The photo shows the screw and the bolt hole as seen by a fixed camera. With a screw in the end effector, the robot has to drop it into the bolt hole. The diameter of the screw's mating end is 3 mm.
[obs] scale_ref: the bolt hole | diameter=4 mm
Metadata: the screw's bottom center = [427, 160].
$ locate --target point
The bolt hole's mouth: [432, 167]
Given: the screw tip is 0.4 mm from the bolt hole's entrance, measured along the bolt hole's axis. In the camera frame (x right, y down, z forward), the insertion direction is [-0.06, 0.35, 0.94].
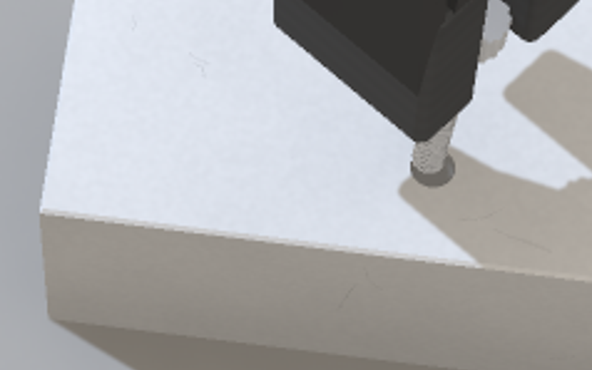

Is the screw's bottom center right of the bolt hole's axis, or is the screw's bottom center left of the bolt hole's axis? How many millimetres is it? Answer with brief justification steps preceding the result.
Bottom at [427, 160], bolt hole at [432, 167]
Gap along the axis ≈ 0.4 mm
Pushed straight in, it lands at [427, 163]
Its miss has a component of 6.0 px left
Scale that way ≈ 11.37 px/mm
Offset = 6.0 / 11.37 = 0.5 mm
Final answer: 0.5 mm left

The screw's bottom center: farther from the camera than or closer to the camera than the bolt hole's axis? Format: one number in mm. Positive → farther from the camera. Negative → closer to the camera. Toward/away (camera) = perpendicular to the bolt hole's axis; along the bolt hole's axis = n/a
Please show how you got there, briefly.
Bottom at [427, 160], bolt hole at [432, 167]
Gap along the axis ≈ 0.4 mm
Pushed straight in, it lands at [427, 163]
Its miss has a component of 3.6 px farther from the camera
Scale that way ≈ 9.95 px/mm
Offset = 3.6 / 9.95 = 0.4 mm
Final answer: 0.4

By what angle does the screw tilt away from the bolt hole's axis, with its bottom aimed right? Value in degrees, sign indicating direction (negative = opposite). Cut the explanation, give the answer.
-5
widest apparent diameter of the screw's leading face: 34 px
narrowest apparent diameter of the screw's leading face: 26 px
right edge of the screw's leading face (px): [444, 164]
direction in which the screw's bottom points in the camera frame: [-0.16, 0.49, 0.86]
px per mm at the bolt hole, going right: 11.4
